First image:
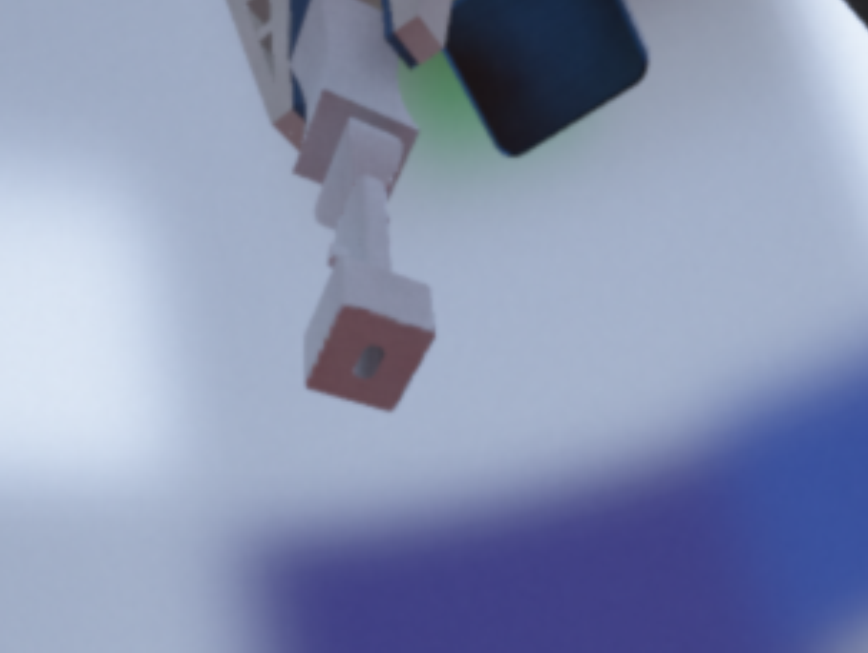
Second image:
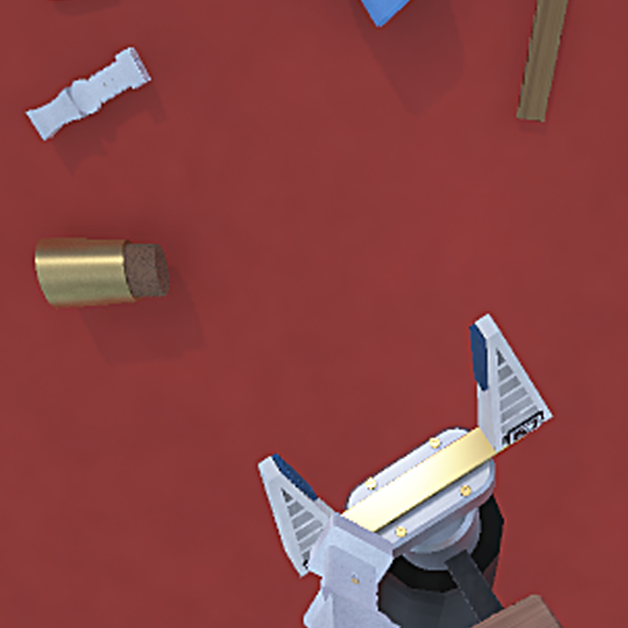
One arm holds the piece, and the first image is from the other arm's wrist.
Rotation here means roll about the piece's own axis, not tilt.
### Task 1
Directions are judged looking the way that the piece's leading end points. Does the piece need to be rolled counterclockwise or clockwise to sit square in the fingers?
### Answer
Counterclockwise
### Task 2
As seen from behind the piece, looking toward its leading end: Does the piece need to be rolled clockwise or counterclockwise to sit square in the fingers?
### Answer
Counterclockwise
